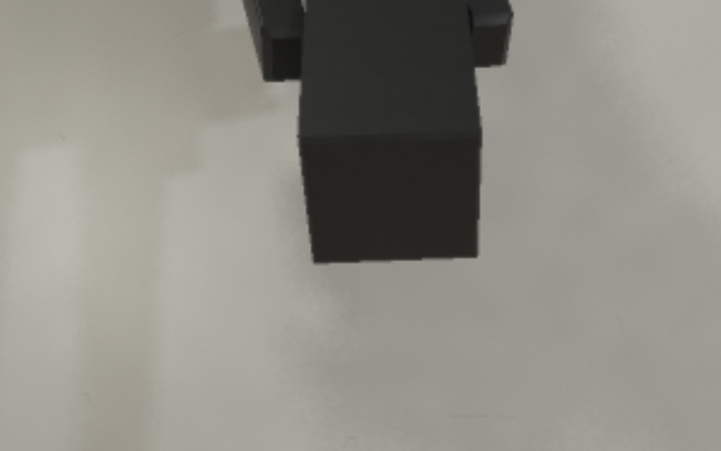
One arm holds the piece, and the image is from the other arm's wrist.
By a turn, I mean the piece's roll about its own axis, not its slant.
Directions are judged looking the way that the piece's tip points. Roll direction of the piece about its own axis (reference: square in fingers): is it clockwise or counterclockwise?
Clockwise
